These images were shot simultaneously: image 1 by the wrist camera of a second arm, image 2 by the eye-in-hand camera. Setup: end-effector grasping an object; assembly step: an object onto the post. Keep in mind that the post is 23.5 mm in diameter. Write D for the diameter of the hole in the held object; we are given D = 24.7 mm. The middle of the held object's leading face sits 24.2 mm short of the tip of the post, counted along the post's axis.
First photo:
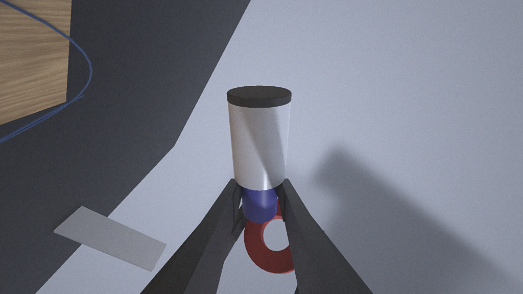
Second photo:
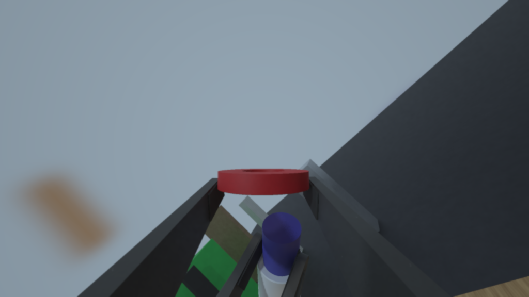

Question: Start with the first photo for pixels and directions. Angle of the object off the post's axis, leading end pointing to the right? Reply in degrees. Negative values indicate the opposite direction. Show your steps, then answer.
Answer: Leading end at x=276, y=232
10 mm back along its center line: x=278, y=235
If it were straight, that would be at x=275, y=241
The difference has a component of 2.7 px to the right
At about 1.29 px/mm, that's 2.7 / 1.29 = 2.1 mm
Its back end leans asin(2.1 / 10) = 12° that way, so its leading end points to the left
So: -12
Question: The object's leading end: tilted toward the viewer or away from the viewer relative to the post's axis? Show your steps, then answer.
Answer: Leading end at x=276, y=232
10 mm back along its center line: x=278, y=235
If it were straight, that would be at x=275, y=241
The difference has a component of 5.0 px away from the viewer
At about 1.14 px/mm, that's 5.0 / 1.14 = 4.4 mm
Its back end leans asin(4.4 / 10) = 26° that way, so its leading end points toward the viewer
So: Toward
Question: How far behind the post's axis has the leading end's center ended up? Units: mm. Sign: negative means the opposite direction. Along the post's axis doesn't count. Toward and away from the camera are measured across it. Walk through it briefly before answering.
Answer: The first photo: leading end at x=276, y=232, post at x=259, y=208
The second photo: leading end at x=263, y=187, post at x=281, y=226
Let g be the gap along the axis, d the offset away from the first photo's camera, and s the offset to the right in the first photo
s ≈ 12.3 mm
In the first photo it looks 16.7 mm out along the axis: 0.7 g - 0.72 d + 0.05 s = 16.7
In the second photo it looks 20.2 mm out along the axis: 0.67 g + 0.69 d + 0.26 s = 20.2
Solving: g = 24.2 mm, d = 1.2 mm
So: 1.2
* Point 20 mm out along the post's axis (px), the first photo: x=259, y=228
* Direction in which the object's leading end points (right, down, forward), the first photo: [-0.23, -0.58, -0.78]
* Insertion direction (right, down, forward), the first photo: [0.00, -0.89, -0.46]
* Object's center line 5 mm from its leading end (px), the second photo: x=263, y=178
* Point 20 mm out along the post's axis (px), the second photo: x=282, y=200
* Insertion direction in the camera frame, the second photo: [0.01, 0.90, 0.43]
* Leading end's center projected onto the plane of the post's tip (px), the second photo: x=264, y=218
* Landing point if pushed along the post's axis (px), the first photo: x=277, y=208
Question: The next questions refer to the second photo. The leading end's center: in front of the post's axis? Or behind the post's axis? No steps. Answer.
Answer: Behind
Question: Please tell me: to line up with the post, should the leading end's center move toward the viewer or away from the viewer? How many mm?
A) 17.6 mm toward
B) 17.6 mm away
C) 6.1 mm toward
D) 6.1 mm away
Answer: C
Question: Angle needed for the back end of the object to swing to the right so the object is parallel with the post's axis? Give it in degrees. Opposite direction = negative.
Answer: 1
